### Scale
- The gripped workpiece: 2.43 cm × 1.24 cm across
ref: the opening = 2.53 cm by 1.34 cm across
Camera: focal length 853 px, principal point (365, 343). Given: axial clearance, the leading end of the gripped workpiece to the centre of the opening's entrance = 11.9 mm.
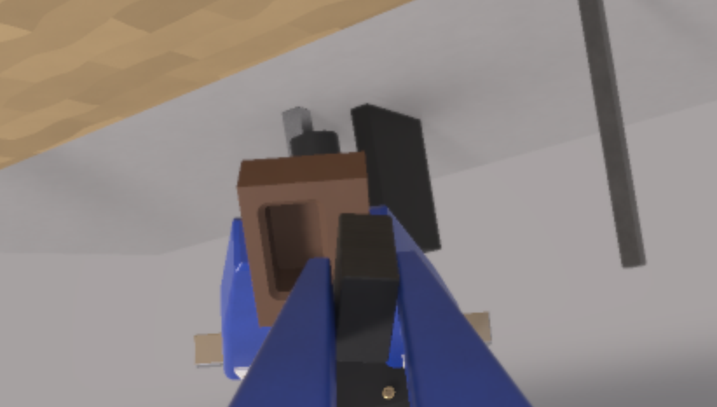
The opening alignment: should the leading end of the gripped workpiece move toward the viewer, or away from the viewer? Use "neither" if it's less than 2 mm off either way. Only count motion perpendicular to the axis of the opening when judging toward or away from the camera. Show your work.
Leading end at (361, 256), opening at (296, 252)
Gap along the axis ≈ 11.9 mm
Pushed straight in, it lands at (359, 232)
Its miss has a component of 19.4 px toward the viewer
Scale that way ≈ 3.47 px/mm
Offset = 19.4 / 3.47 = 5.6 mm
So: away
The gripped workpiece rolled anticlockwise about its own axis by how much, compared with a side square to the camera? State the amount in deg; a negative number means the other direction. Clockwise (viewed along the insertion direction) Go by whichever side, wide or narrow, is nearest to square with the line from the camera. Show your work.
Across its leading end, its midline runs from (335, 254) to (386, 257)
Square to the camera, that would run from (335, 257) to (386, 254)
So it's rolled about 8° clockwise
So: -8
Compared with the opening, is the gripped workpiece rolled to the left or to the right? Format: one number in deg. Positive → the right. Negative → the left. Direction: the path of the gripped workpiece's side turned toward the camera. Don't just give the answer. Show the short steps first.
Across its leading end, its midline runs from (335, 254) to (386, 257)
Matched to the opening, that would run from (335, 257) to (386, 254)
So it's rolled about 8° to the right
So: 8
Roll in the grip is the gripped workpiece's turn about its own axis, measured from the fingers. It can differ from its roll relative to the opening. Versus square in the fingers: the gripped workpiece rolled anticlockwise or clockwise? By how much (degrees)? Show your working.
Across its leading end, its midline runs from (335, 254) to (386, 257)
Square in the fingers, that would run from (335, 257) to (386, 254)
So it's rolled about 8° clockwise
So: clockwise, 8 degrees
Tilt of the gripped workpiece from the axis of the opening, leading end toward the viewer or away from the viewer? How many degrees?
toward, 6 degrees
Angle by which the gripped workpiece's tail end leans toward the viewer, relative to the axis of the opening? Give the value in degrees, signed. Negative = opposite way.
-6
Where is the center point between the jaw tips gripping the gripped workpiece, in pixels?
(364, 279)
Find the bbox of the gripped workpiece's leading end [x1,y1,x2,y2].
[332, 211, 392, 296]
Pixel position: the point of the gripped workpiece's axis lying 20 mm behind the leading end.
(365, 308)
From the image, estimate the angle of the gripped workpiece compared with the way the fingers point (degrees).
7 degrees
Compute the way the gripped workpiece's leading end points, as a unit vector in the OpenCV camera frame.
[-0.05, -0.67, 0.74]
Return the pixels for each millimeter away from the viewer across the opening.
3.4
